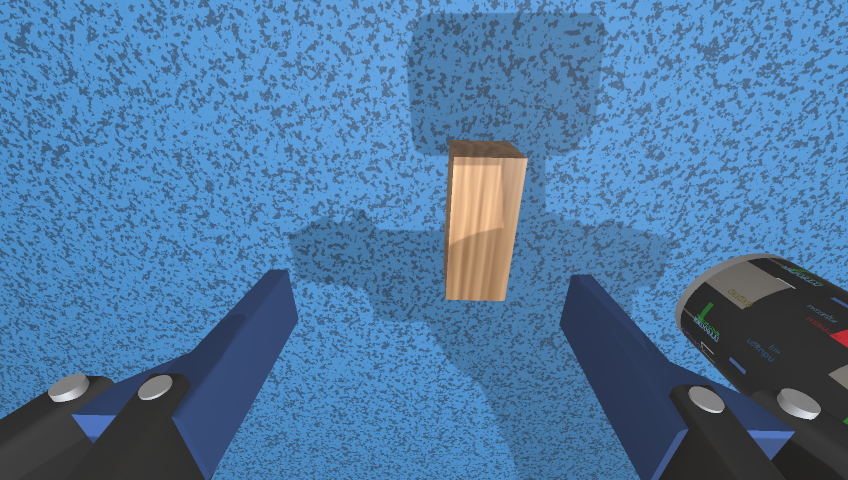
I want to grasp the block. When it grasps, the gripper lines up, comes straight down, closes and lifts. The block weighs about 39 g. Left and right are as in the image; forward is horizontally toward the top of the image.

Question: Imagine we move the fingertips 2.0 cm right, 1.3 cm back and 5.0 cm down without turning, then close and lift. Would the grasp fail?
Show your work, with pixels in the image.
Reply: Open fingertips: (384, 253) and (563, 255)
Their height above the table: 2.9 cm
Way in: clear.
The fingers overlap it by 0.6 cm from their tips.
Width at the pads: 2.7 cm
Once gripped, the pads press on it head-on.
Weight: about 39 g
Center of mass: (476, 220), 1.2 cm horizontally from the middle of where it's gripped
The pads can hold that.
Answer: No.

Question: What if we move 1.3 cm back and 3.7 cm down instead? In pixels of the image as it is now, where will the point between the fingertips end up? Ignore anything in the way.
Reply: (428, 268)

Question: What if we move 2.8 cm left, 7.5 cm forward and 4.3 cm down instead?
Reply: (340, 20)

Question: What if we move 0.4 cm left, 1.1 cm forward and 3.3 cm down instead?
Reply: (417, 220)

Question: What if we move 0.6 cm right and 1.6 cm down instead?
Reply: (446, 269)

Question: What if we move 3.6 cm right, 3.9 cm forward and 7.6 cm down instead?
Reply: (511, 126)

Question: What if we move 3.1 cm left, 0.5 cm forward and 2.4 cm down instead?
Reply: (342, 244)

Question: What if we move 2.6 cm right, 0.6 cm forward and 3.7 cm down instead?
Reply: (497, 227)

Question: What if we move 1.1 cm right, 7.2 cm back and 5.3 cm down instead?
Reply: (447, 345)
